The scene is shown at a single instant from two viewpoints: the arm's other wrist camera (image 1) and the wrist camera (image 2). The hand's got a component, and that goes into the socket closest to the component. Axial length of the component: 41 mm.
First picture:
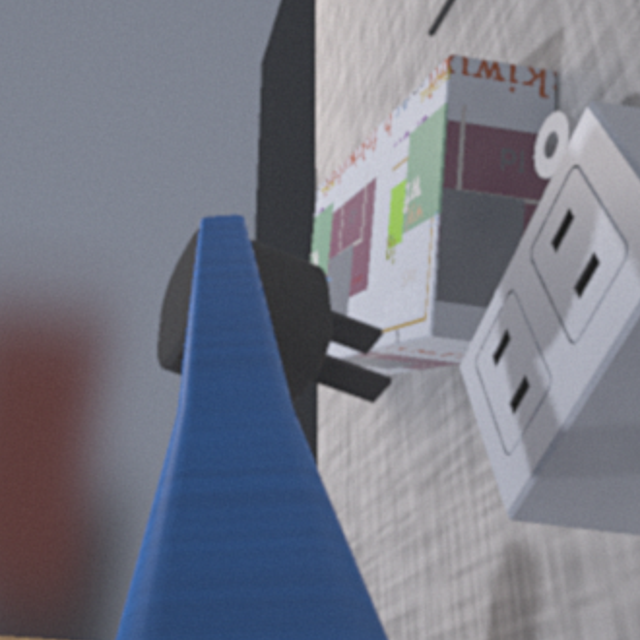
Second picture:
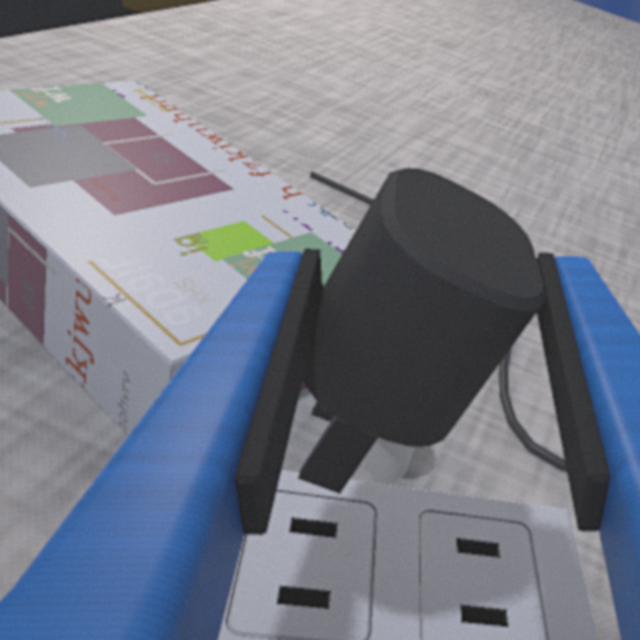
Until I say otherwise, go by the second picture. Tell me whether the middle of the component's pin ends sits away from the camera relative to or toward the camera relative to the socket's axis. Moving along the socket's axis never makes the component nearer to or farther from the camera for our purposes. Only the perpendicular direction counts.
Toward

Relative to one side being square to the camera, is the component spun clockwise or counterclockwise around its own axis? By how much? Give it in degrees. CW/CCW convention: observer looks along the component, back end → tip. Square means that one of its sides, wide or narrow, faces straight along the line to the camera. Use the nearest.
Counterclockwise, 16.7°

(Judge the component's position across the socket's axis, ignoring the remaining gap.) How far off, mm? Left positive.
2.1 mm

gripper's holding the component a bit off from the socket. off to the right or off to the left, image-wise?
to the left

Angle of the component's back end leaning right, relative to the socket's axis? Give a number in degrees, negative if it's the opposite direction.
14.5

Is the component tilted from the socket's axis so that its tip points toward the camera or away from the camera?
Toward

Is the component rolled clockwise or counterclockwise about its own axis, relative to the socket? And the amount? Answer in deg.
Clockwise, 1.7°
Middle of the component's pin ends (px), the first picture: (379, 366)
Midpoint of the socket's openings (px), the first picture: (510, 370)
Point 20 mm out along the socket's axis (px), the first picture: (409, 357)
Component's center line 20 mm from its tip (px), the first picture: (285, 331)
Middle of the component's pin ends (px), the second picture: (324, 450)
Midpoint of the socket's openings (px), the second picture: (309, 560)
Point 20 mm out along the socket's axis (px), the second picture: (333, 472)
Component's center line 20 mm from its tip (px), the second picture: (389, 350)
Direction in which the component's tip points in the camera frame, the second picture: [-0.51, 0.79, 0.34]
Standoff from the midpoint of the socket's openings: 25.2 mm
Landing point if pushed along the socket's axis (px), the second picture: (294, 565)
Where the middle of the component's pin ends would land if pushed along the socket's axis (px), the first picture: (507, 382)

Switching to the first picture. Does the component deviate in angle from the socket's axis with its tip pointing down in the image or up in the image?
Down

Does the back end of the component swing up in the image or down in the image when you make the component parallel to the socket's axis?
Down
